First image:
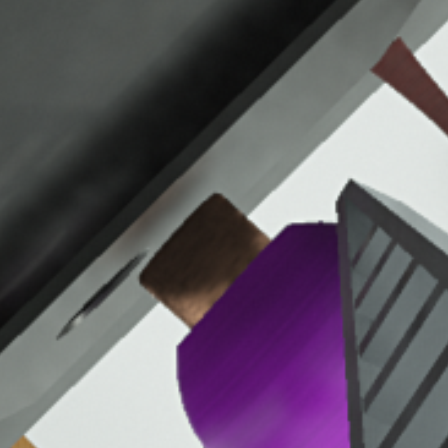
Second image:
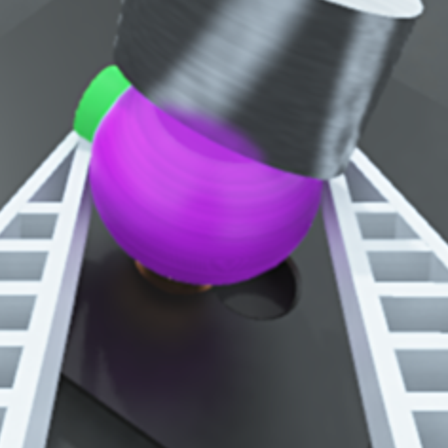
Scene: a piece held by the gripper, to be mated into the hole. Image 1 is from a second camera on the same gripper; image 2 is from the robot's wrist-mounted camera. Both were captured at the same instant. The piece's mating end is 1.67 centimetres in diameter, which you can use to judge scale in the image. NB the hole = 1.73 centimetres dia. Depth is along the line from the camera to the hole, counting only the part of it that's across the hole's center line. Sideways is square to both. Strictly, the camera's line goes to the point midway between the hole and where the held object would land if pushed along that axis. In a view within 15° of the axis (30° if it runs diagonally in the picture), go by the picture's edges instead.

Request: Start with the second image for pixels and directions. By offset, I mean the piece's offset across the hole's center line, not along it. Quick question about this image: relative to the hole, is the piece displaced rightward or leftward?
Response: It's displaced leftward.
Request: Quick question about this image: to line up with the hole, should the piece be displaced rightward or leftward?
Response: It should be displaced rightward.
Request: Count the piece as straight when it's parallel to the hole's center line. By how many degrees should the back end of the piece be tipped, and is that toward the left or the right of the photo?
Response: 3°, toward the right.
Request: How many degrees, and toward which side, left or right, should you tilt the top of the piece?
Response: 3 degrees, right
